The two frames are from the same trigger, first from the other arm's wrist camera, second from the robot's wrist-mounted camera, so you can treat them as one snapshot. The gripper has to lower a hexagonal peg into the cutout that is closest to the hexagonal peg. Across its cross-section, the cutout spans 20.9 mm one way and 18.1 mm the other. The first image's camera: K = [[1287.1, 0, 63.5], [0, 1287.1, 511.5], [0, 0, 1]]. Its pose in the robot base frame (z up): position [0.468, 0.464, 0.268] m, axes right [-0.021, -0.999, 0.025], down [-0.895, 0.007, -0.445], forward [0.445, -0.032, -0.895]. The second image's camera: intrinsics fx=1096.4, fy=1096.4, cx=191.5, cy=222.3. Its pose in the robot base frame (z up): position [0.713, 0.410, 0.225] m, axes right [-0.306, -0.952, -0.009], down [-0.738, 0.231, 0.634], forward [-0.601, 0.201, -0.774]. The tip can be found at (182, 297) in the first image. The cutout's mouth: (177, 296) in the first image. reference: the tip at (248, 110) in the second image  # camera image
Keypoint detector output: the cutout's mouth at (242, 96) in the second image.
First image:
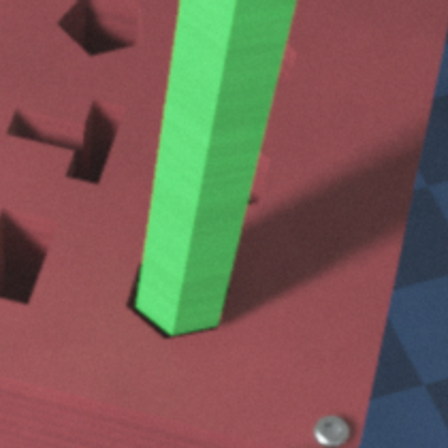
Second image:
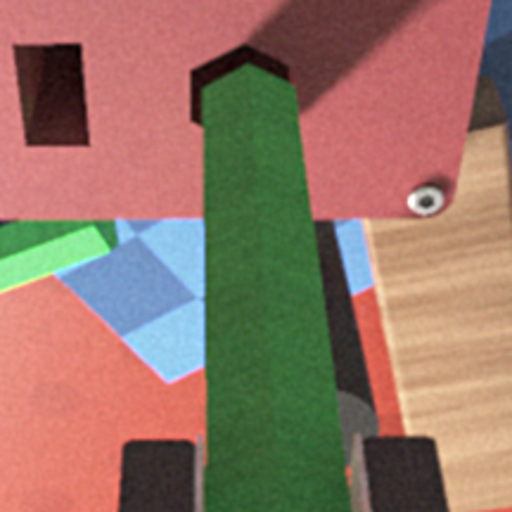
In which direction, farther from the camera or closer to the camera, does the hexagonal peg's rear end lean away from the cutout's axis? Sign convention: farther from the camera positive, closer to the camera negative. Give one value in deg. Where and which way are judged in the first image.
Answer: 1.0
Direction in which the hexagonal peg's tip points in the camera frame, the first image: [-0.04, 0.46, 0.89]
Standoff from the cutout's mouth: 2.1 mm
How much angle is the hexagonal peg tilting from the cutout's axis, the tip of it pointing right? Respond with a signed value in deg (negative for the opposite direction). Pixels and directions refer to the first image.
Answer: -0.4
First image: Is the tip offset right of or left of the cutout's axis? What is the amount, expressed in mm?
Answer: 0.8 mm right
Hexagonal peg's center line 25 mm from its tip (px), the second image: (254, 198)
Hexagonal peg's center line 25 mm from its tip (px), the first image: (199, 209)
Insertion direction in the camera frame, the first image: [-0.03, 0.45, 0.89]
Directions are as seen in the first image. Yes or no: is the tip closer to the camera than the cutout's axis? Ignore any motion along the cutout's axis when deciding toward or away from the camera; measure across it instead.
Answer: Yes
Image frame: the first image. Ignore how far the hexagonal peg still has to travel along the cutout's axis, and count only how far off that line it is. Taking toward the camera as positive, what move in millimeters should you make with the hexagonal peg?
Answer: -1.6 mm
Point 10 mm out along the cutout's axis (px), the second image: (244, 129)
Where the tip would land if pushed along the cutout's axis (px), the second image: (248, 103)
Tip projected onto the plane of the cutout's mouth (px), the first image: (181, 303)
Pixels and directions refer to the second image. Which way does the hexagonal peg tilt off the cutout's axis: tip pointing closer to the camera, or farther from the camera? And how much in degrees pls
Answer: 1.0° farther
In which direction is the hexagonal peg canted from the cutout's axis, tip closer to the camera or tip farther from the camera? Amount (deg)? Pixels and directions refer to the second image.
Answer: 1.0° farther
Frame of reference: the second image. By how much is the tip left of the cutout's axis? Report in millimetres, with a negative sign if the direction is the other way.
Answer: -0.9
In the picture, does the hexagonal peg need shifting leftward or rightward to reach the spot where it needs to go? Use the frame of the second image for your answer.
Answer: It needs shifting leftward.
